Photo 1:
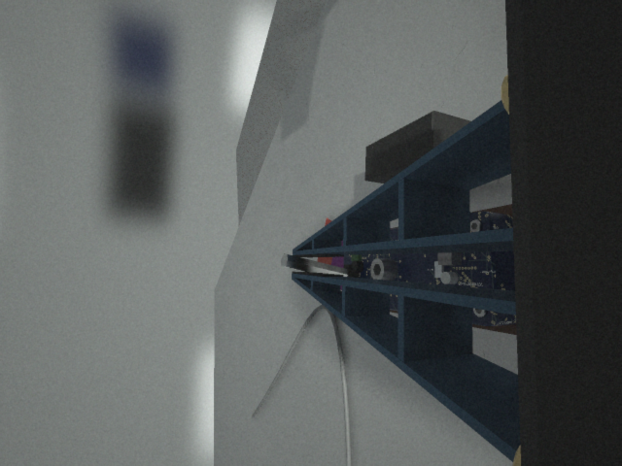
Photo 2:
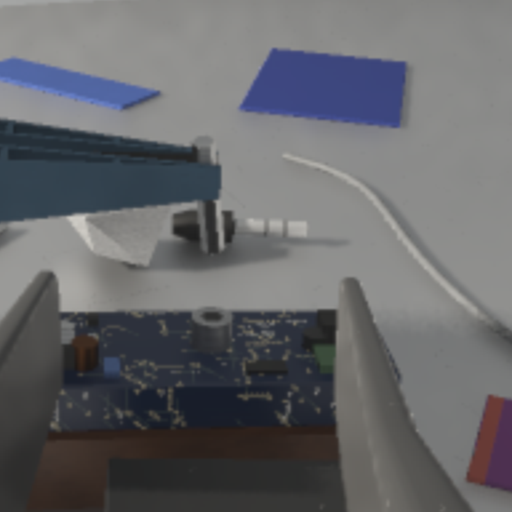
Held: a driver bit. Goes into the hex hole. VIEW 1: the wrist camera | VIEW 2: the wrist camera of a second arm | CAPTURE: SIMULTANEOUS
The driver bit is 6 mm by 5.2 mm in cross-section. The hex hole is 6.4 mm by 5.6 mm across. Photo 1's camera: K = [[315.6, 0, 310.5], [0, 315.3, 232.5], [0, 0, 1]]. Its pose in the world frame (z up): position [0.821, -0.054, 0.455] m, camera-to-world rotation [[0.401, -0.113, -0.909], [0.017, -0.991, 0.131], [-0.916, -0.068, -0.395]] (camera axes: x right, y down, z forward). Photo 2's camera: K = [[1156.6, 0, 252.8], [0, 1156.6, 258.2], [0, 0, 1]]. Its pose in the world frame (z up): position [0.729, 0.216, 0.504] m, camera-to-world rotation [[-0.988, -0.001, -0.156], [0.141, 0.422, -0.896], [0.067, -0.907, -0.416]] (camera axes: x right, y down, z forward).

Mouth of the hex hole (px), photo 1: (377, 269)
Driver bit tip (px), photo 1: (344, 274)
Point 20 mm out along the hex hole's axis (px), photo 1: (340, 268)
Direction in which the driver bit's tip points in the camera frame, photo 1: [0.83, 0.25, 0.50]
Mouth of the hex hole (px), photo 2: (212, 316)
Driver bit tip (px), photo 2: (213, 249)
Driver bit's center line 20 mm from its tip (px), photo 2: (207, 183)
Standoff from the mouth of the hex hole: 18.3 mm
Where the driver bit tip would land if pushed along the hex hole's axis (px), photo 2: (209, 311)
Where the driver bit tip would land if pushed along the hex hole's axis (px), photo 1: (377, 275)

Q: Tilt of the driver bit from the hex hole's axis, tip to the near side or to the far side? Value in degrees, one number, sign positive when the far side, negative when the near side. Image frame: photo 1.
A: 9

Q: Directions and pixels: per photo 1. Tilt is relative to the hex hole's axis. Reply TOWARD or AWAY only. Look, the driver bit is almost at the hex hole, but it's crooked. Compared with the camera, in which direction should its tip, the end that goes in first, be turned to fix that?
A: TOWARD

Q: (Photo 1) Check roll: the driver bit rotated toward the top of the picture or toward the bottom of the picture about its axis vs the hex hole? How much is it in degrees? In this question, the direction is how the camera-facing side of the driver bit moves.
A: Can't tell exactly from this view: probably between 21° up and 8° down. I'd look again from closer, or from another side.

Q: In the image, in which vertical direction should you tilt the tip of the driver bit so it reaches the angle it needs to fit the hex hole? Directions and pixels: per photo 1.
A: Up

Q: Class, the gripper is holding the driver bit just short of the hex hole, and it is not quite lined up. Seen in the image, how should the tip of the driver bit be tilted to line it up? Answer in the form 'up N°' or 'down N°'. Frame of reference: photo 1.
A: up 10°

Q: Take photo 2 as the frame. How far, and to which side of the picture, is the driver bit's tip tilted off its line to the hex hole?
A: 7° to the right

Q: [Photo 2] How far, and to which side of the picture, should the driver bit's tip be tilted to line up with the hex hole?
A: 7° to the left

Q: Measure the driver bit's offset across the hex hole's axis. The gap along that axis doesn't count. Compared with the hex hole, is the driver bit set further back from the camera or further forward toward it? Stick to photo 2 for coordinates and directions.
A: Further back

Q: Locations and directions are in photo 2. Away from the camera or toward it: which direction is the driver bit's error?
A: Away from the camera.

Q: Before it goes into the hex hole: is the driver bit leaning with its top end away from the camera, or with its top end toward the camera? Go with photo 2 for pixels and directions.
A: toward

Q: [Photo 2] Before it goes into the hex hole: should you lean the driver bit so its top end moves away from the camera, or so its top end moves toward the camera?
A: away
